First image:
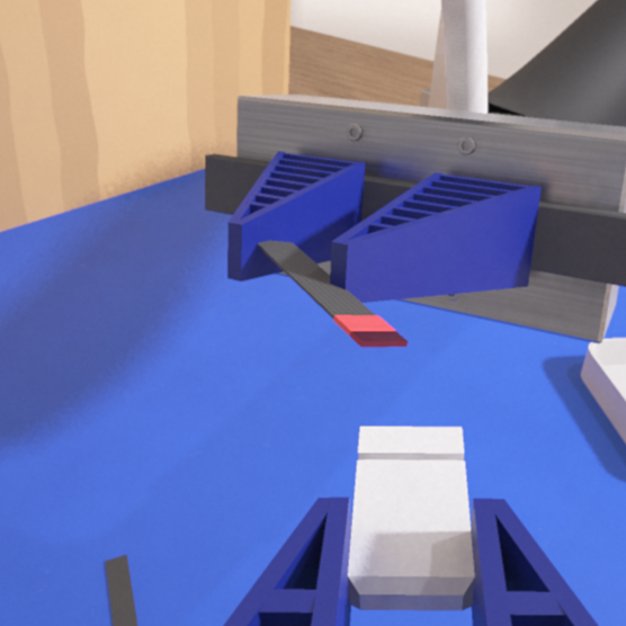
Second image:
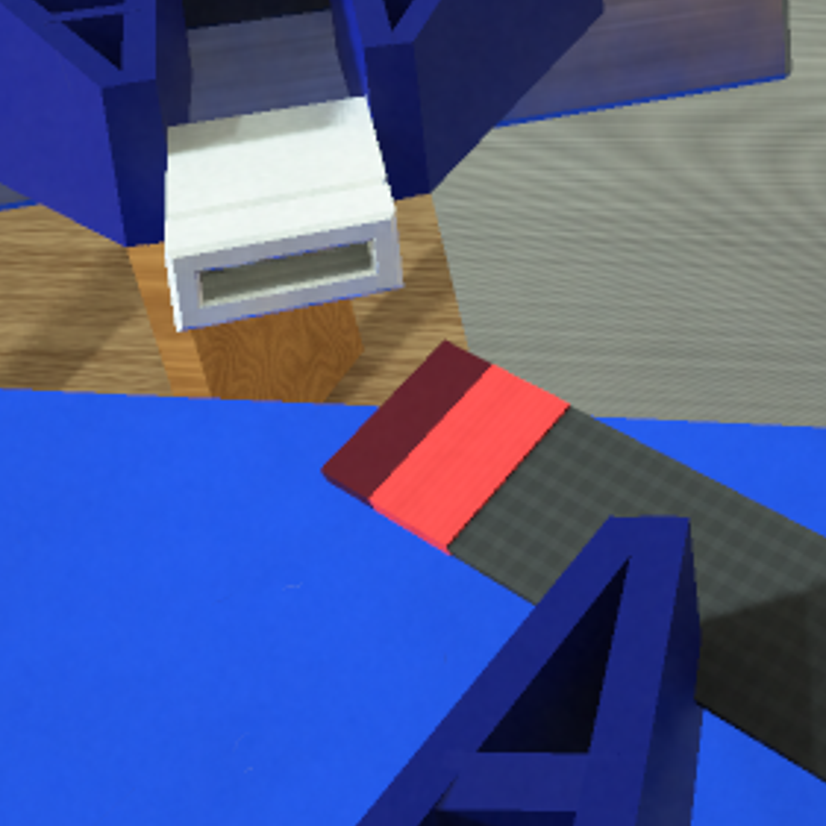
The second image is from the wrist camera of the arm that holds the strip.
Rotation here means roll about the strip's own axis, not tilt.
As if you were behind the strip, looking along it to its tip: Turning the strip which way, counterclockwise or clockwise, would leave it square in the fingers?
clockwise
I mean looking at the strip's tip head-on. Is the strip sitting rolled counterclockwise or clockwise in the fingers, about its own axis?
clockwise
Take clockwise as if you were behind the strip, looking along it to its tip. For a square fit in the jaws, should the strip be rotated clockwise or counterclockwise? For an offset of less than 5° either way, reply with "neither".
clockwise
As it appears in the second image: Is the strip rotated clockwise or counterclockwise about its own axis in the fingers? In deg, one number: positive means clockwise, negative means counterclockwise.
-19
